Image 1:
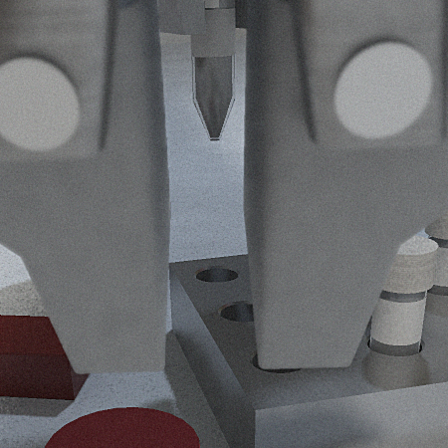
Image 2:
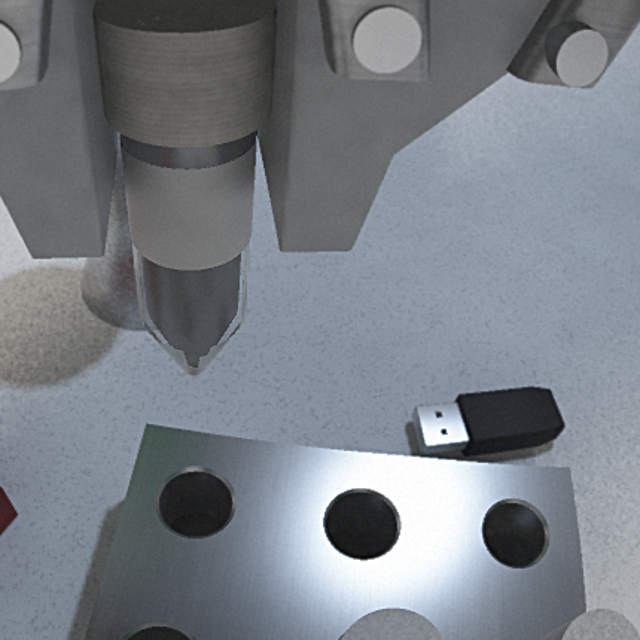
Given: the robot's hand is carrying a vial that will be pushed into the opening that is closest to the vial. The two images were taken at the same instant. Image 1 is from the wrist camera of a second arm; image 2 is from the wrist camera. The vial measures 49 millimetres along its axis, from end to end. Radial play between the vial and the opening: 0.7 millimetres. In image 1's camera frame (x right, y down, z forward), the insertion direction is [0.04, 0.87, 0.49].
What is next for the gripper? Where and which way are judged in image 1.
It's lined up and straight, so guide it straight in.
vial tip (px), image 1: (214, 139)
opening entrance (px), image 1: (217, 273)
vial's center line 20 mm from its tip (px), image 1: (213, 68)
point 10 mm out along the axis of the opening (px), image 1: (216, 244)
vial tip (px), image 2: (193, 366)
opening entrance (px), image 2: (195, 501)
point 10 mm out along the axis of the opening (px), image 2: (195, 478)
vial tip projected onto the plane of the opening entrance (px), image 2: (195, 501)
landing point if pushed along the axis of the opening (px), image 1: (217, 273)
